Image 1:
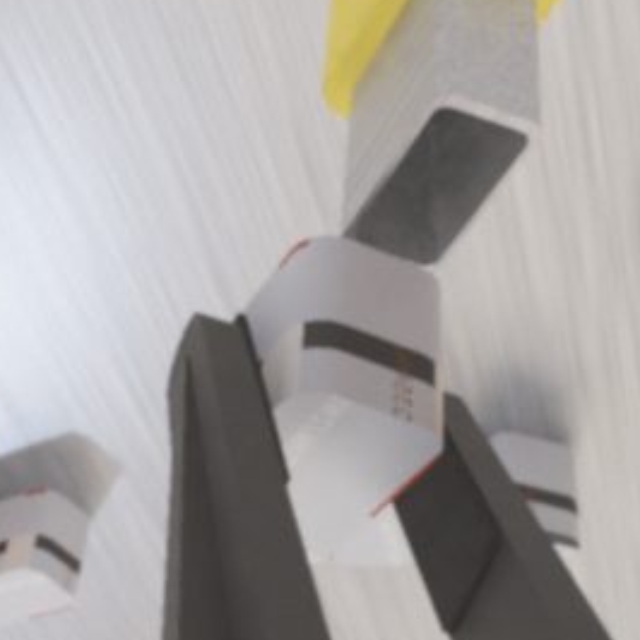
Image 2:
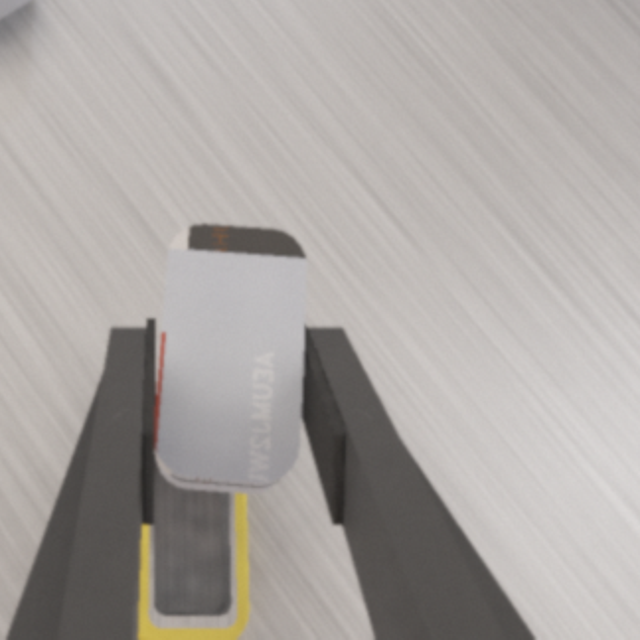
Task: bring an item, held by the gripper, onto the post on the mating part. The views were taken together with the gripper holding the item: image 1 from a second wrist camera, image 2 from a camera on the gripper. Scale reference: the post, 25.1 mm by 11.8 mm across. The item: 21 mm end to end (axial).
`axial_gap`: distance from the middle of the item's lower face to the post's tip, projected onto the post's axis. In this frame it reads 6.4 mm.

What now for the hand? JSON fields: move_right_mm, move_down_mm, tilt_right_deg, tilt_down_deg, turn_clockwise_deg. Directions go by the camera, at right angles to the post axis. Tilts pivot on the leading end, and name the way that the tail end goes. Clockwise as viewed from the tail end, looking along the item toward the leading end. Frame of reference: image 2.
{"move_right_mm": -4.6, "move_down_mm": 19.6, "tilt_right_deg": 1, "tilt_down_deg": 0, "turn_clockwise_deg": -5}
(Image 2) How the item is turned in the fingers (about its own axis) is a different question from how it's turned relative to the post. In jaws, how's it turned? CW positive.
+5°
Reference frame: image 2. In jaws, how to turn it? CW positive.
-5°
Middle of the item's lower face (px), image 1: (315, 330)
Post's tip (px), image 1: (435, 190)
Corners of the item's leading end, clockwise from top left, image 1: (311, 222), (458, 279), (319, 422), (189, 375)
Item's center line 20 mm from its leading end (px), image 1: (305, 479)
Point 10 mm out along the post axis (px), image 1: (433, 260)
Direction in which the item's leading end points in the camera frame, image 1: [0.15, -0.76, 0.63]
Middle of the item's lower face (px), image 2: (225, 375)
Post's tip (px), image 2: (192, 528)
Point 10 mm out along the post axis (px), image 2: (194, 525)
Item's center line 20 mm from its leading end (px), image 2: (231, 348)
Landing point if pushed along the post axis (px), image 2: (223, 382)
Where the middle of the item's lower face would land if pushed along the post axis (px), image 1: (319, 287)
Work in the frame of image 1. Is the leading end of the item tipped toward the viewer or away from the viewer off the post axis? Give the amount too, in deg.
Toward, 1 degree
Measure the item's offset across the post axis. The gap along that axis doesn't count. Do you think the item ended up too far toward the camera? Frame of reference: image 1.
No
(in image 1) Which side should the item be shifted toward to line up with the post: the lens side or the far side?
the lens side
